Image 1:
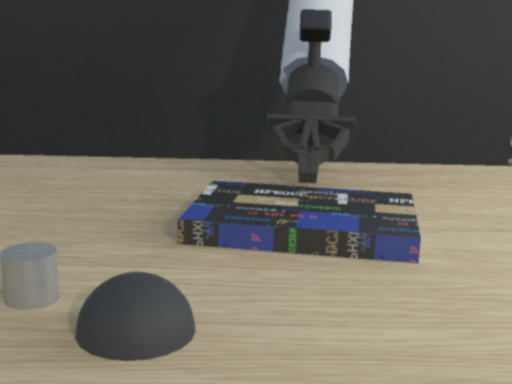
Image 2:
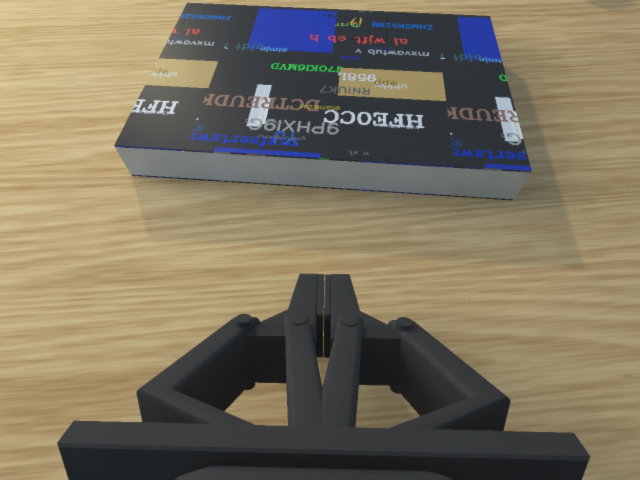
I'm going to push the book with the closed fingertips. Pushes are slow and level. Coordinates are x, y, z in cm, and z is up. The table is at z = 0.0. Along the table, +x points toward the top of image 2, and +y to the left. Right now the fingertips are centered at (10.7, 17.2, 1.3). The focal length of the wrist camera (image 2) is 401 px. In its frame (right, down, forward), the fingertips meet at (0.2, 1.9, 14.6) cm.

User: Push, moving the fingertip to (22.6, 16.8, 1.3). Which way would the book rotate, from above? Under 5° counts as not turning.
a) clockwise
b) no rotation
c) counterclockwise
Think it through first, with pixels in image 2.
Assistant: The push goes from (324, 293) to (329, 86).
In image 2, it goes mostly up.
The center of mass is at (328, 88). Projected to the push's height, it's at (328, 83).
The push's line passes through the center of mass.
Pushing up, through the center of mass, slides it with almost no turn.
Answer: b

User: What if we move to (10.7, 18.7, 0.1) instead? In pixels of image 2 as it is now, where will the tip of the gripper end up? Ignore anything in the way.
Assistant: (284, 305)
